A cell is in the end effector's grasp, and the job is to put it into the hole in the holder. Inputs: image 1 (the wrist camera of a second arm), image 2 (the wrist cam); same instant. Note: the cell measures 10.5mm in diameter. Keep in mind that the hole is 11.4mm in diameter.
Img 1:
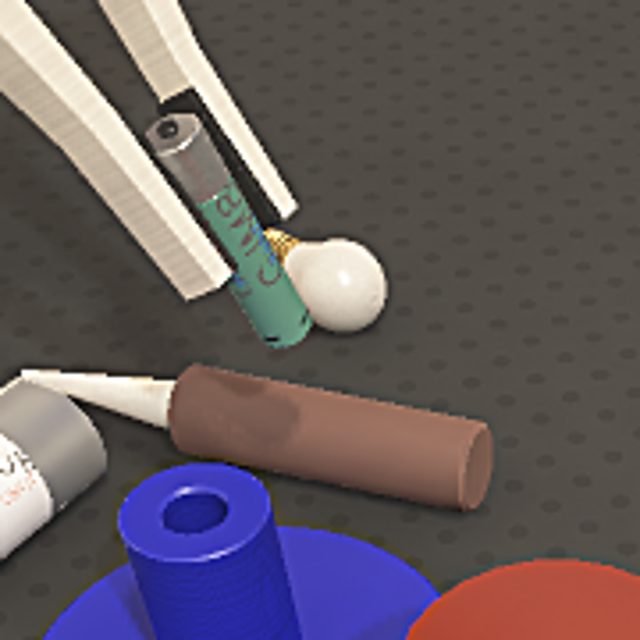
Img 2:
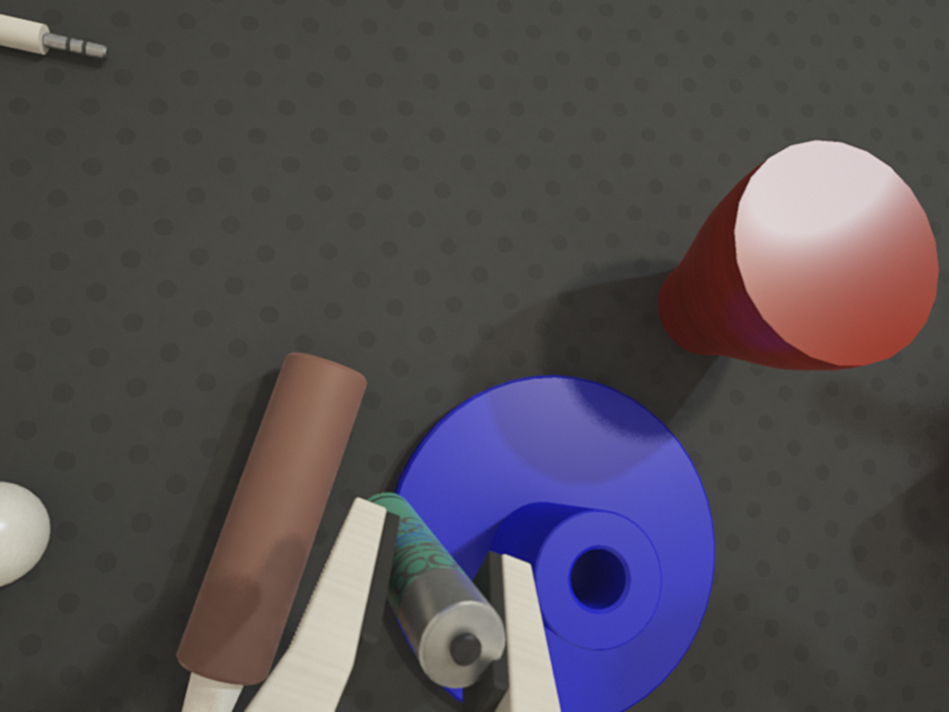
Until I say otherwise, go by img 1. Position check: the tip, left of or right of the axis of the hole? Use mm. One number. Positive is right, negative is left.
23.9
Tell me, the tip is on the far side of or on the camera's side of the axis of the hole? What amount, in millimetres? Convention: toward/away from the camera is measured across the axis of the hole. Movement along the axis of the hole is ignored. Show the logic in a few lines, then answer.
Img 1: tip at x=287, y=329, hole at x=194, y=509
Img 2: tip at x=383, y=521, hole at x=599, y=579
Let g be the gap along the axis, d the offset away from img 1's camera, and s the offset to the right in img 1
s ≈ 23.9 mm
In img 1 it looks 28.6 mm out along the axis: 0.78 g + 0.63 d - 0.03 s = 28.6
In img 2 it looks -37.4 mm out along the axis: 0.39 g - 0.73 d - 0.56 s = -37.4
Solving: g = 7.7 mm, d = 37.0 mm
Final answer: Far side, 37.0 mm
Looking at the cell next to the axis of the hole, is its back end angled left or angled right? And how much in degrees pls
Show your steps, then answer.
Tip at x=287, y=329
30 mm back along its center line: x=210, y=200
If it were straight, that would be at x=257, y=182
The difference has a component of 50.0 px left
At about 5.86 px/mm, that's 50.0 / 5.86 = 8.5 mm
Its back end leans asin(8.5 / 30) = 16° that way, so its tip points right
Final answer: Left, 16 deg
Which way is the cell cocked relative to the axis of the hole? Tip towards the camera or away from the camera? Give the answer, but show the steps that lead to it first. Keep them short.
If it were straight, the cell would be seen about 56° from end-on
It's seen about 54° from end-on
Its back end leans 56 - 54 = 2° towards the camera, so its tip points away from the camera
Final answer: Away
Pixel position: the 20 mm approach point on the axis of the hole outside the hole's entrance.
x=167, y=417
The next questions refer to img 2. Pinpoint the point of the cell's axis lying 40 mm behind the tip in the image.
x=453, y=630
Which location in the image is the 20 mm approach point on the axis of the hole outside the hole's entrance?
x=645, y=597
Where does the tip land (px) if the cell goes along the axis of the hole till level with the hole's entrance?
x=379, y=518
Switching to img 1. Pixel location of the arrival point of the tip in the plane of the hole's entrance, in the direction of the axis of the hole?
x=294, y=364
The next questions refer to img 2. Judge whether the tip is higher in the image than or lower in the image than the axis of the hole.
Higher
